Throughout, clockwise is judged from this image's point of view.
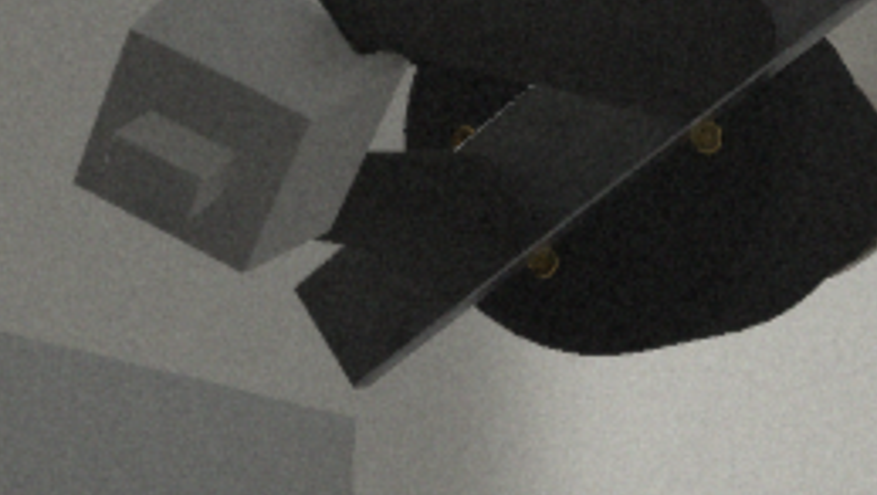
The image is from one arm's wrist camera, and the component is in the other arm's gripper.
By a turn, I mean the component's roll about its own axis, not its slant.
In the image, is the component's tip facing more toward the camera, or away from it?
Toward

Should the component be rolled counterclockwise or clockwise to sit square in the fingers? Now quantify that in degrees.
Clockwise, 21.4 deg
